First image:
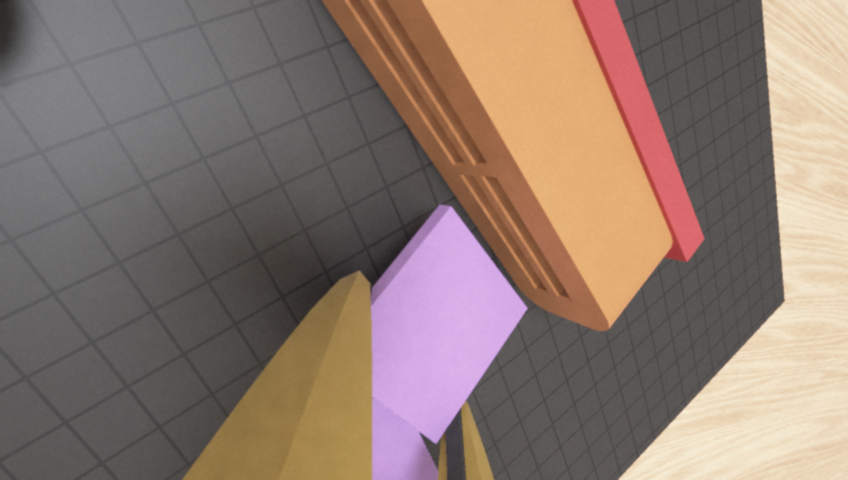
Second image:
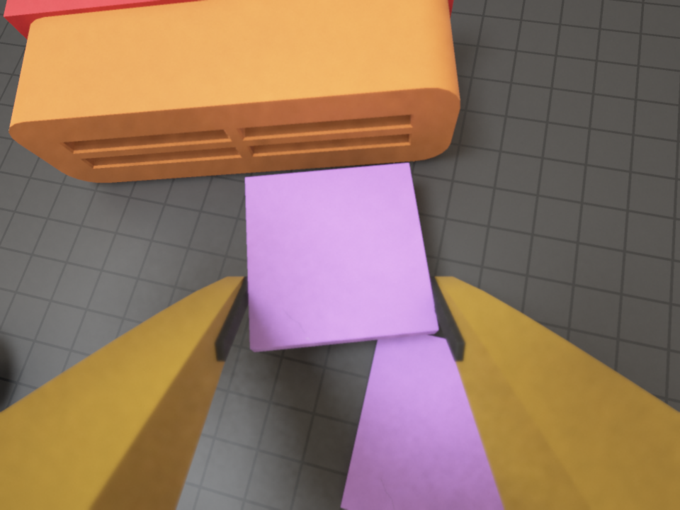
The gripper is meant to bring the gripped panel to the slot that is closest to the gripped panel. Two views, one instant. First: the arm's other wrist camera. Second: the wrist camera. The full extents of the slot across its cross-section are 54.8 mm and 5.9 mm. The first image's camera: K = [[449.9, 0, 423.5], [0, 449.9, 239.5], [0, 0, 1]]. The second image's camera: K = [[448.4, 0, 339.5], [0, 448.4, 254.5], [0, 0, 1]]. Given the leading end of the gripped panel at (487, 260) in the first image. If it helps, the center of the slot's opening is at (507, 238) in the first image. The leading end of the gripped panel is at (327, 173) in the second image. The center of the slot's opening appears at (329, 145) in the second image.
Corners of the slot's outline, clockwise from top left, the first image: (462, 176), (472, 177), (547, 292), (536, 288)
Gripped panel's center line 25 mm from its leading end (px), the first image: (443, 320)
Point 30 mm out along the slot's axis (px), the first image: (449, 301)
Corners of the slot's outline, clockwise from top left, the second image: (248, 147), (409, 134), (408, 144), (253, 155)
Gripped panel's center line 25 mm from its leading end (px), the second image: (334, 242)
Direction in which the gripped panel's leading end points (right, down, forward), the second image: [-0.10, -0.93, 0.35]
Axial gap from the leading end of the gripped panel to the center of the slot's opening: 1.13 cm
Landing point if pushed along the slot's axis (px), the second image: (326, 144)
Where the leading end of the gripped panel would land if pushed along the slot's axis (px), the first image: (508, 237)

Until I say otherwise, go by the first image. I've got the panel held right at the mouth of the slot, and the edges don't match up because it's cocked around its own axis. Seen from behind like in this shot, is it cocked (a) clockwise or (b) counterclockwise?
a

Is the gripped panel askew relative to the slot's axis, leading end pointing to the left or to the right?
Left

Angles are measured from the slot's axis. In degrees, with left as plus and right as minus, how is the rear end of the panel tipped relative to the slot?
-6°

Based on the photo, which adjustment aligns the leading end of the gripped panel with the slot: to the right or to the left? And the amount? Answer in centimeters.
0.01 cm left

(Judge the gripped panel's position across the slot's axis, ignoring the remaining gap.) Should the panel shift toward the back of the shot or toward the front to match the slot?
Toward the back
